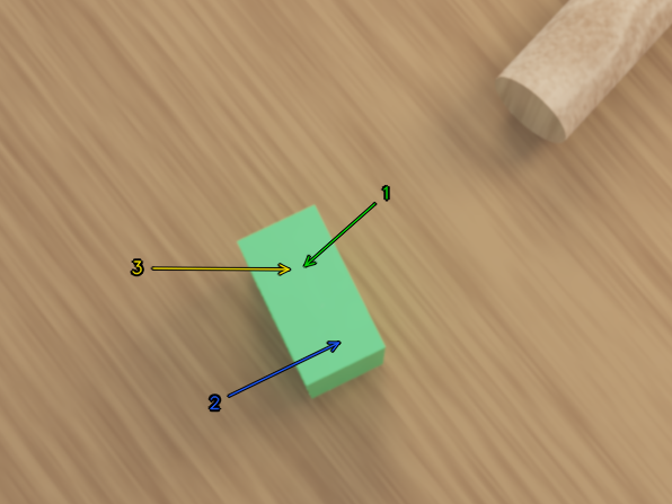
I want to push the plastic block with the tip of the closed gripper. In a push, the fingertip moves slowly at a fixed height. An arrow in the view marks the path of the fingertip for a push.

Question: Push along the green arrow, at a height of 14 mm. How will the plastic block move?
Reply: It slides, and turns counterclockwise by about 30° (seen from above).
